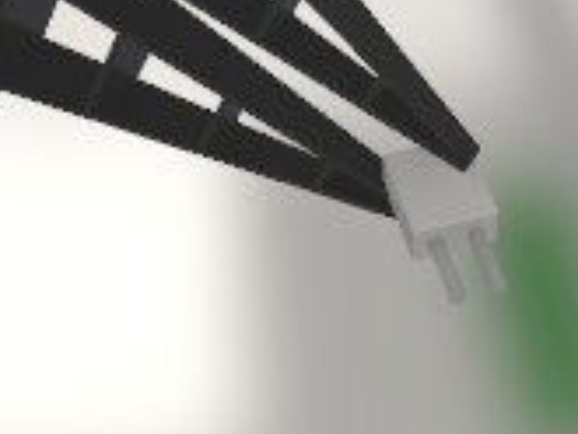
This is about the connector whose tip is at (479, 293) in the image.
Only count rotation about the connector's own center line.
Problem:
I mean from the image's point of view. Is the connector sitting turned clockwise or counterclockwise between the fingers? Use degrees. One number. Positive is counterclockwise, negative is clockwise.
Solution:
26
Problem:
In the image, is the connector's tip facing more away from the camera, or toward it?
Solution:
toward
